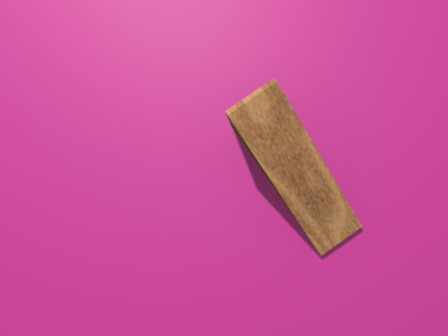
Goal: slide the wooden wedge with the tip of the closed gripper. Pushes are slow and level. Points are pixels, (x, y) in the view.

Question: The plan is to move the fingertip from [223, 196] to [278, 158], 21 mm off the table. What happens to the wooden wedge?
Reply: It slides along with almost no turn.
